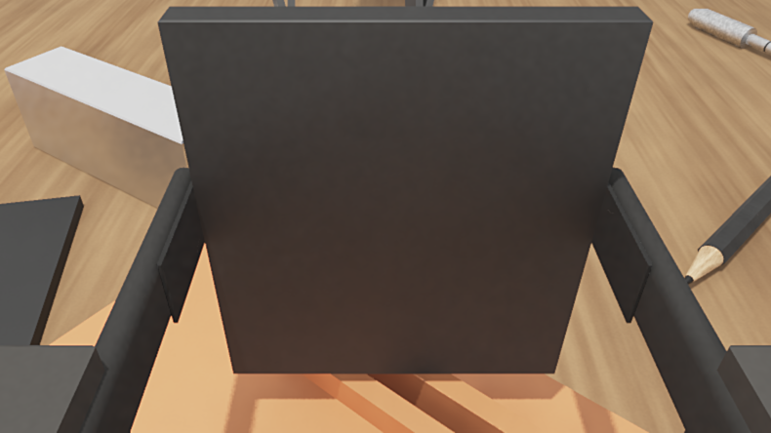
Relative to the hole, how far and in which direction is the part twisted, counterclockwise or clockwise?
It's twisted 37.9° counterclockwise.

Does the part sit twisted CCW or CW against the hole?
It sits twisted 37.9° CCW.

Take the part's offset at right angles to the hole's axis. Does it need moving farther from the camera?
No.
